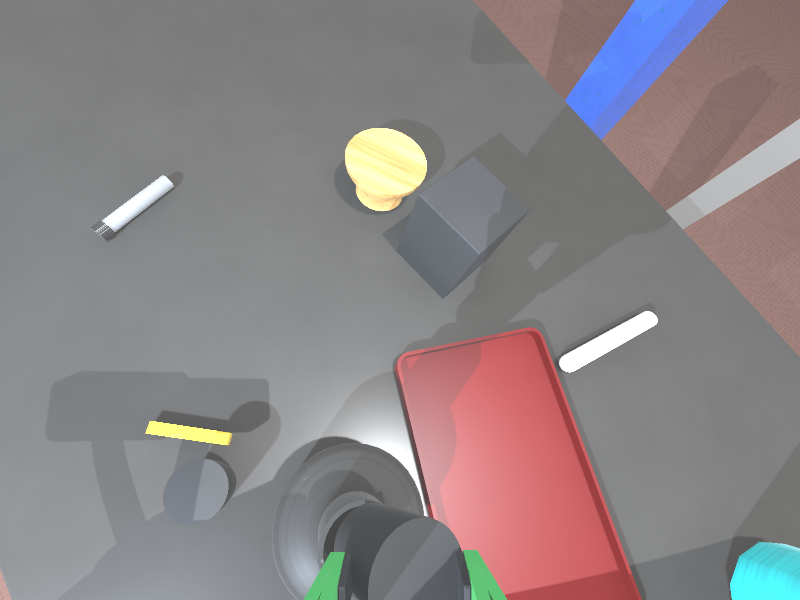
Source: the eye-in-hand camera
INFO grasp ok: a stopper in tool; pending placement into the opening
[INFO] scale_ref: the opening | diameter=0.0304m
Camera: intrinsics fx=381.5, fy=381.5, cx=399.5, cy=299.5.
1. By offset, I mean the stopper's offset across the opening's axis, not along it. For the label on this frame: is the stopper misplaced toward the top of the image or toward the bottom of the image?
Top

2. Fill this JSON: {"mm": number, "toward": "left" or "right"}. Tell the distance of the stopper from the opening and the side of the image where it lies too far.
{"mm": 0.7, "toward": "right"}

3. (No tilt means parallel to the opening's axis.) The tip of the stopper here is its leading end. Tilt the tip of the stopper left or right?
Right

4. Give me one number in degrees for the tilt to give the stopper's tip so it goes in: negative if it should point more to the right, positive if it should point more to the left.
-17°

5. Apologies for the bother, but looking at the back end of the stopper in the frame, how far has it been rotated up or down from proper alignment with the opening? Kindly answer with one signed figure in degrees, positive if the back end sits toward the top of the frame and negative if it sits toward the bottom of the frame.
-5°

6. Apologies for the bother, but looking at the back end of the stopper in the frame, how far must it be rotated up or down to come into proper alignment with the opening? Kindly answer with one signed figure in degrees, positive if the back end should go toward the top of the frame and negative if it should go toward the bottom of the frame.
+5°

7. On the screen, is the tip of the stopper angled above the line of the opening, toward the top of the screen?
Yes
